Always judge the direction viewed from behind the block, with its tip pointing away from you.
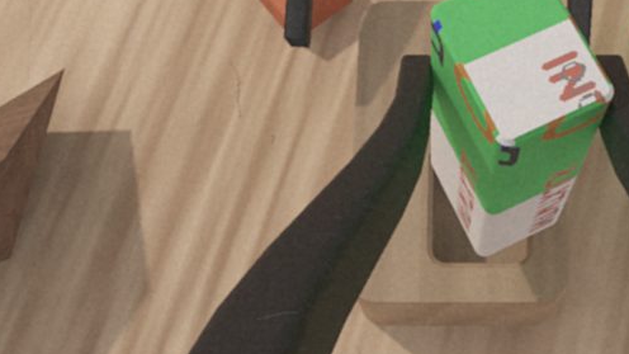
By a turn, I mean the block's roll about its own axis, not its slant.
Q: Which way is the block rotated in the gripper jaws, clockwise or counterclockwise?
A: counterclockwise
